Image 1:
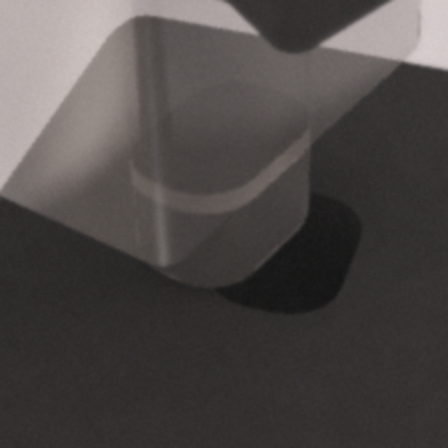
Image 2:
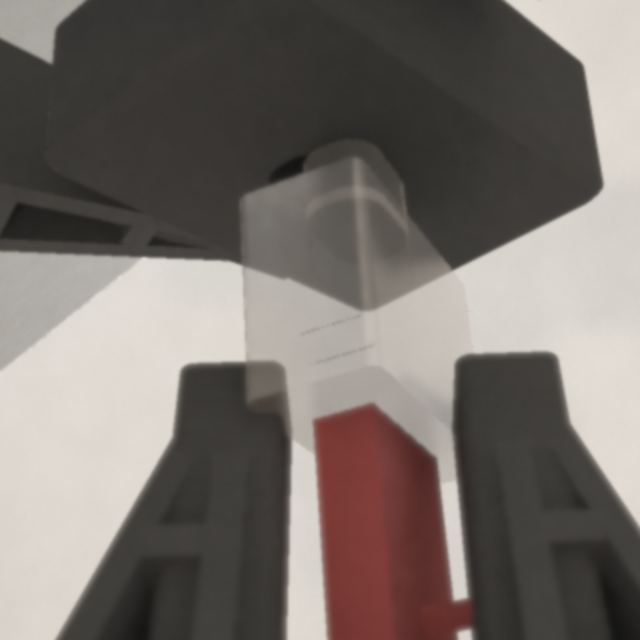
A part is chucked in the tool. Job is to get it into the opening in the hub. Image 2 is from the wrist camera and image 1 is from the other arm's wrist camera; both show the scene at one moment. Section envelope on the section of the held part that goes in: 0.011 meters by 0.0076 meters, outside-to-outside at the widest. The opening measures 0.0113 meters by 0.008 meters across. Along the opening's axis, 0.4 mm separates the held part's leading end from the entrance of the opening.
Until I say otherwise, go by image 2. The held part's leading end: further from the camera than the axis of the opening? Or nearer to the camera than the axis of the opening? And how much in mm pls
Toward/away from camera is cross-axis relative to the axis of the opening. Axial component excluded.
Nearer, 2.6 mm

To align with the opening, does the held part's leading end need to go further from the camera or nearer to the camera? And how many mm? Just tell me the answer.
Further, 2.6 mm

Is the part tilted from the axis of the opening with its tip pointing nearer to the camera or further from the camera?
Further

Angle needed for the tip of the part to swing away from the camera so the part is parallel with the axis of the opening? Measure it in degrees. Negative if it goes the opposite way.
-2

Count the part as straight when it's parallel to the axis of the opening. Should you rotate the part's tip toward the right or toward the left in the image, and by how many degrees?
Toward the right, 2°

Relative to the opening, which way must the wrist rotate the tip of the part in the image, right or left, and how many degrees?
Right, 2 degrees

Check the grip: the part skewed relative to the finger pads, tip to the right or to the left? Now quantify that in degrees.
Left, 3°

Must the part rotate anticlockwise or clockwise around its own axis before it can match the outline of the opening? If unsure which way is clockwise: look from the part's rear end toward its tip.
Anticlockwise

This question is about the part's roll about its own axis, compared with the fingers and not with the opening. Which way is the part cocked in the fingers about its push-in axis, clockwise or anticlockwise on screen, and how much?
anticlockwise, 24°

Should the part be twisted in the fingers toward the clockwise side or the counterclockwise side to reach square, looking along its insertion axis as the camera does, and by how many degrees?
the clockwise side, 24 degrees

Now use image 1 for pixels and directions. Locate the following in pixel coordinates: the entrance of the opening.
(286,248)

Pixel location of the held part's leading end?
(224,230)

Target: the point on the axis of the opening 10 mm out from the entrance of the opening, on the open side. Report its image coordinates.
(293,108)

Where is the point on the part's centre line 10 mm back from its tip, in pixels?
(219,88)

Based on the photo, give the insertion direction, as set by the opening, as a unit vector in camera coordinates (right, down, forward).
[-0.02, 0.76, 0.65]

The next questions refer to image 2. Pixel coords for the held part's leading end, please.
(353,173)

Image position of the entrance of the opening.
(325,187)

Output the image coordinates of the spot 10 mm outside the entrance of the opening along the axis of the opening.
(329,275)

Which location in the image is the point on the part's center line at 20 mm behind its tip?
(370,355)

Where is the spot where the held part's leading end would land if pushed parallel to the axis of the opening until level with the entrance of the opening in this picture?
(353,170)

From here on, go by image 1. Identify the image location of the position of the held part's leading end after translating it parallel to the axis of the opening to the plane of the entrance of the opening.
(224,234)
